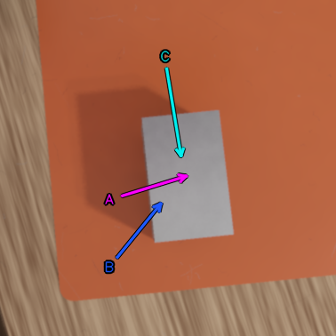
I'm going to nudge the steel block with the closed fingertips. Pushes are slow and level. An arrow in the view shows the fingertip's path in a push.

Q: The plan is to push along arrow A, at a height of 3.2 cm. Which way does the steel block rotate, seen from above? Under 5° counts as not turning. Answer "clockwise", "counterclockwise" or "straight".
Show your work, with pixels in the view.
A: The push goes from (122, 195) to (186, 176).
In the view, it goes mostly right.
The center of mass is at (183, 178).
The push's line passes through the center of mass.
Pushing right, through the center of mass, slides it with almost no turn.
Answer: straight
